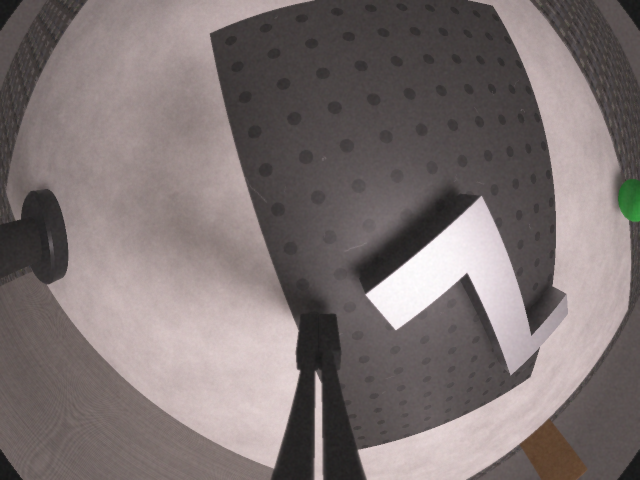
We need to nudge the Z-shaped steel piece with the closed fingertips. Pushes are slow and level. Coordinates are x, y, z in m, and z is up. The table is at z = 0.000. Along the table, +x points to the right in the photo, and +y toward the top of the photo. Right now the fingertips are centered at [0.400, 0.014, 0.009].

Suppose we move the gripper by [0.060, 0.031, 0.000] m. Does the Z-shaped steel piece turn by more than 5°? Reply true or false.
true

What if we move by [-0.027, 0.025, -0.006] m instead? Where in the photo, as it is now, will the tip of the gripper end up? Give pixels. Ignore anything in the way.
[268, 276]
